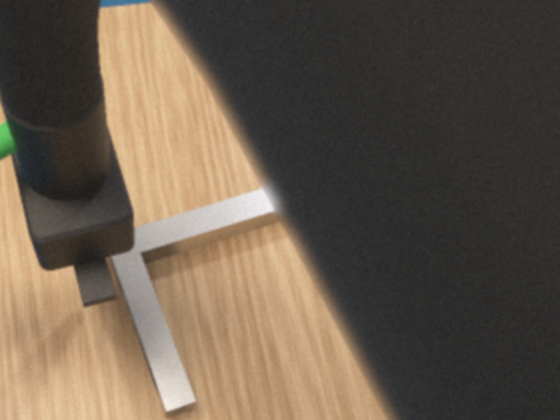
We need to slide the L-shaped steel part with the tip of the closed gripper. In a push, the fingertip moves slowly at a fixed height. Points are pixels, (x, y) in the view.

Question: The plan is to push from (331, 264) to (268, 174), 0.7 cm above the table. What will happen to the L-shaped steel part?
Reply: It slides, and turns counterclockwise by about 20° (seen from above).
